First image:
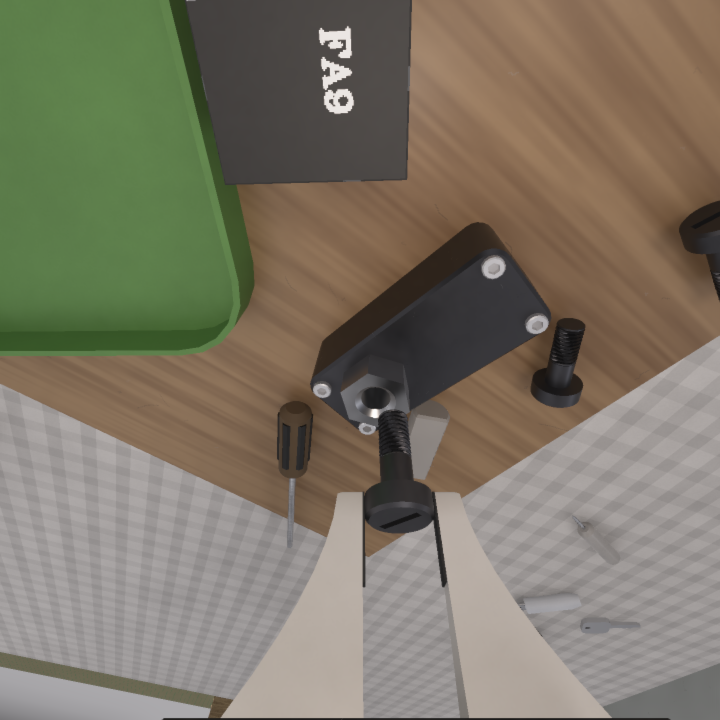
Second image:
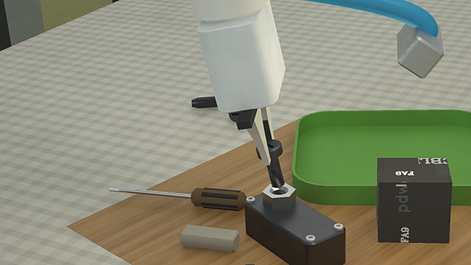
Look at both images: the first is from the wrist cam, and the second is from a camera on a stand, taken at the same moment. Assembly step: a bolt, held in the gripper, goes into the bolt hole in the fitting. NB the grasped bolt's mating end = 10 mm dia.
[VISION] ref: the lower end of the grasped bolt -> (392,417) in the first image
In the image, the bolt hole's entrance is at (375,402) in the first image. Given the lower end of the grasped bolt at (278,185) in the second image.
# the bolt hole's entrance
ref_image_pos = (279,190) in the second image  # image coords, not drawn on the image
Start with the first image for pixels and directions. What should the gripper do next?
Tilt the bolt's rear end 4° to the left and 10° toward the viewer, pivoting on its tip. Shift the bolt 6.0 mm to the left. Then push it straight in.
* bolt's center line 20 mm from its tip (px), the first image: (396,472)
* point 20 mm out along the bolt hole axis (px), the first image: (372,445)
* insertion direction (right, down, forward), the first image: [0.07, -0.58, 0.81]
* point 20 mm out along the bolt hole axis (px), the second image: (278,166)
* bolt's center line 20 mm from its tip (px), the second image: (272,161)
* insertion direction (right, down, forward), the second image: [0.06, 0.91, 0.40]
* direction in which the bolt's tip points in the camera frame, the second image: [0.24, 0.87, 0.43]
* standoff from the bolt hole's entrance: 7.8 mm
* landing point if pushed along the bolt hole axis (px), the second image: (278,194)
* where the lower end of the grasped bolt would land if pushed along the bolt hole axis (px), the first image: (392,402)
